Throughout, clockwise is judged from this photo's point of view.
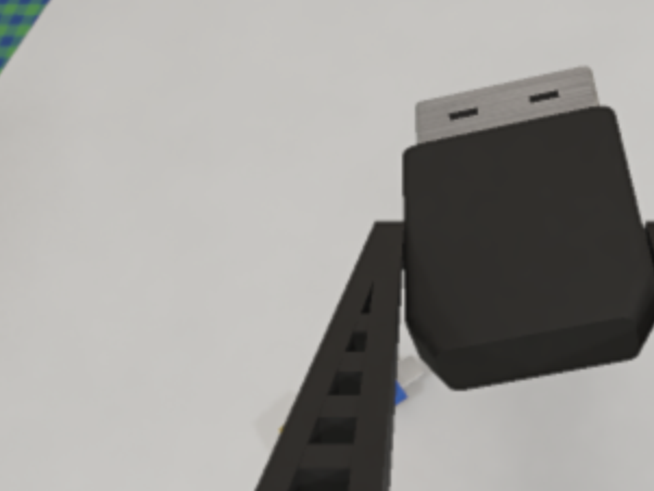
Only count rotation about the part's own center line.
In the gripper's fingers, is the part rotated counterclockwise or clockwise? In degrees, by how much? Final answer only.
Counterclockwise, 14 degrees
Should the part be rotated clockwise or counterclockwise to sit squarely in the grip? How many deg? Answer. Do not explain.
Clockwise, 14 degrees
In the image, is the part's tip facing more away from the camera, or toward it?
Away
